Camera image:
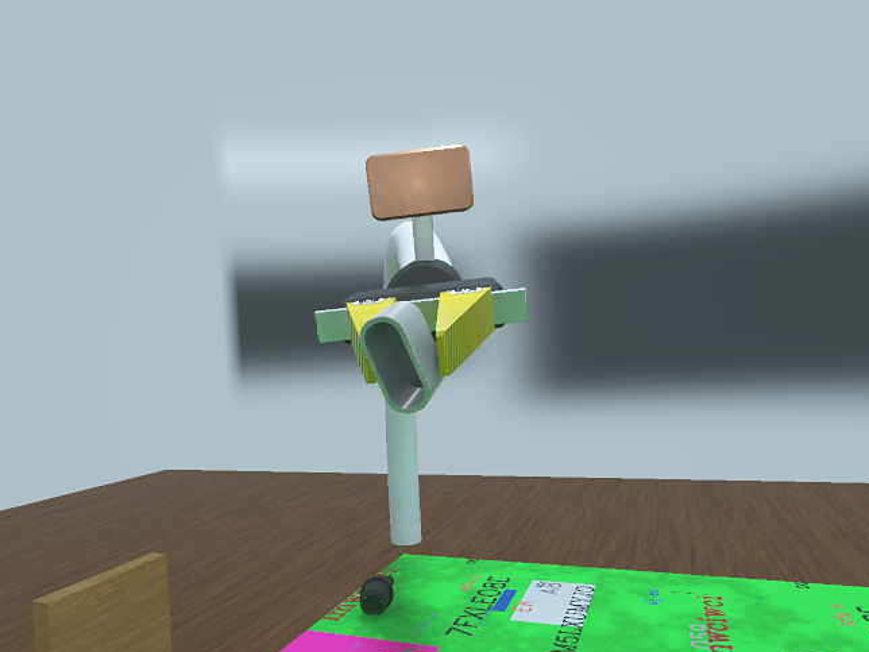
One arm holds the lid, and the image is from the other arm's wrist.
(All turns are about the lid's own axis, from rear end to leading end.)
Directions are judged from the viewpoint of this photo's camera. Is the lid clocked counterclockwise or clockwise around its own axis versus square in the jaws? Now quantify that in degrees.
counterclockwise, 17°
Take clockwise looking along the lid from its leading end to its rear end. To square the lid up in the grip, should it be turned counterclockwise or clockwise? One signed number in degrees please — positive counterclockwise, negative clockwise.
-17
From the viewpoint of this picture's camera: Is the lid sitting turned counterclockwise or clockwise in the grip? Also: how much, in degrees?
counterclockwise, 17°
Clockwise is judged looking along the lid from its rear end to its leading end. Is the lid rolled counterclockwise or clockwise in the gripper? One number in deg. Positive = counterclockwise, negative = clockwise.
-17
